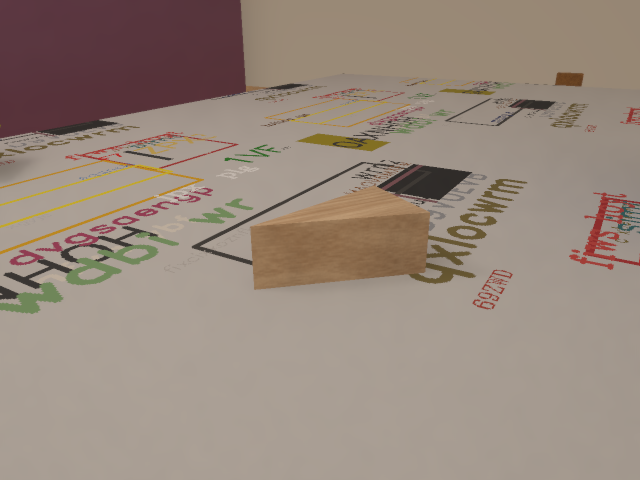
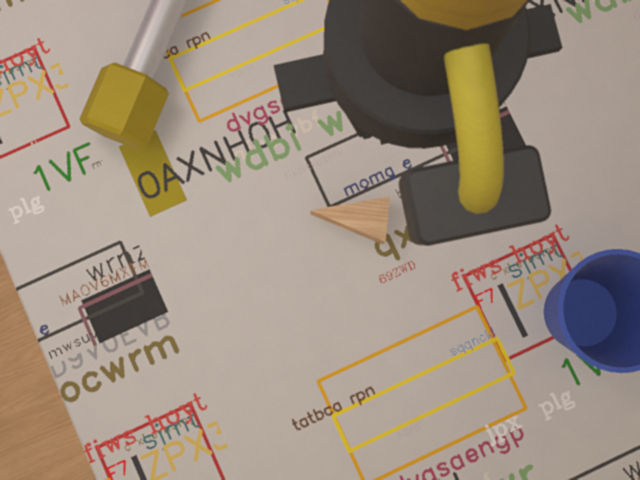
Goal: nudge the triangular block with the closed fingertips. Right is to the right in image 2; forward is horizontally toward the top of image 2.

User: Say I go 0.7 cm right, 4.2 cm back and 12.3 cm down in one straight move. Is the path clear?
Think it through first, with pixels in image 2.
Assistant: Path of the gripper's tip: (393, 122) to (388, 229)
Height above the table: 16.8 cm to 4.5 cm
Nothing is in the way.
Answer: Yes
